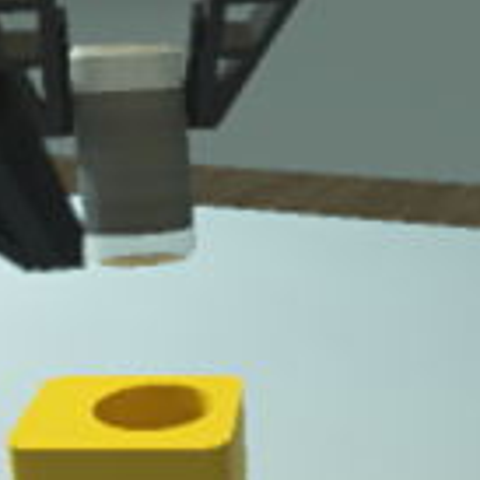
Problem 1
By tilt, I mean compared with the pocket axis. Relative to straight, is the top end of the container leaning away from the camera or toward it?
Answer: It leans 8 degrees away from the camera.
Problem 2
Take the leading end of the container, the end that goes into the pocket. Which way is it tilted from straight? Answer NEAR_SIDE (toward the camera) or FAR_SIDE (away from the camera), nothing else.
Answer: NEAR_SIDE
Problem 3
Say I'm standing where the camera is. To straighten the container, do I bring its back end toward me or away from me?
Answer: Toward
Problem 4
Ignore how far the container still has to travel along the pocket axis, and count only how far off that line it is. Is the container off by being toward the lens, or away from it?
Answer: Away from the lens, 6.9 mm.
